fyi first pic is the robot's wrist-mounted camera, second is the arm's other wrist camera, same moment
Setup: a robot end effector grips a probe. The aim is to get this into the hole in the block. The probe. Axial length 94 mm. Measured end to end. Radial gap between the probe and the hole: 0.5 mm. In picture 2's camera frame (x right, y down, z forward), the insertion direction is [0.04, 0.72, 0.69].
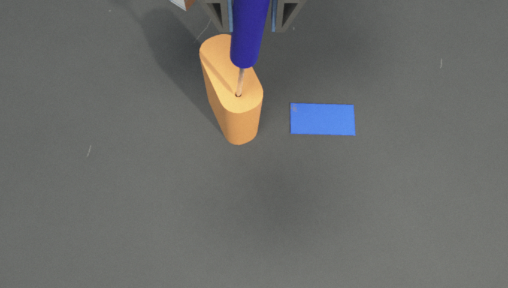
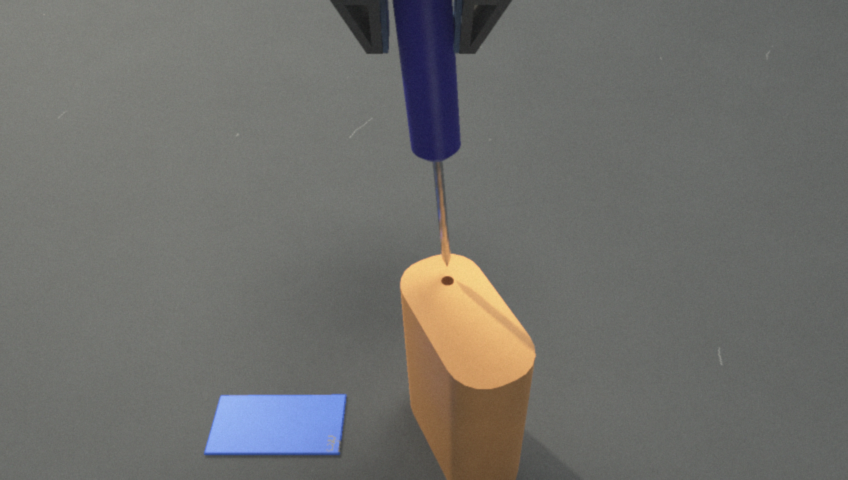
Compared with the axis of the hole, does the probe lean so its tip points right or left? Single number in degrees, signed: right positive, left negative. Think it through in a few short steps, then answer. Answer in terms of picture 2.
Tip at (447,266)
50 mm back along its center line: (430,85)
If it were straight, that would be at (445,83)
The difference has a component of 14.8 px left
At about 5.28 px/mm, that's 14.8 / 5.28 = 2.8 mm
Its rear end leans asin(2.8 / 50) = 3° that way, so its tip points right
So: 3

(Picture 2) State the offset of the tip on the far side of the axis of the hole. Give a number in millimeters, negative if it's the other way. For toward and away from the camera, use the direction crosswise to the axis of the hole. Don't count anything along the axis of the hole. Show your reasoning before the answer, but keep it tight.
Picture 2: tip at (447,266), hole at (447,280)
Picture 1: tip at (238,96), hole at (238,94)
Let g be the gap along the axis, d the offset away from picture 2's camera, and s the offset to the right in picture 2
s ≈ -0.1 mm
In picture 2 it looks 3.6 mm out along the axis: 0.68 g + 0.74 d = 3.6
In picture 1 it looks -1.0 mm out along the axis: 0.4 g - 0.92 d + 0.03 s = -1.0
Solving: g = 2.8 mm, d = 2.3 mm
So: 2.3

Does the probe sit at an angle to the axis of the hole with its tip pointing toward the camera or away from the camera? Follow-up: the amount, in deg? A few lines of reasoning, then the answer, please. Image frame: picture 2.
If it were straight, the probe would be seen about 44° from end-on
It's seen about 43° from end-on
Its rear end leans 44 - 43 = 1° toward the camera, so its tip points away from the camera
So: 1° away
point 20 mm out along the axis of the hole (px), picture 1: (238,74)
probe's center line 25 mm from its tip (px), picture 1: (241,70)
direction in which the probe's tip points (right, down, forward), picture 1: [-0.09, 0.28, 0.96]
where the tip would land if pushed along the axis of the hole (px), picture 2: (447,274)
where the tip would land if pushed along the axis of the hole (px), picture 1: (238,98)
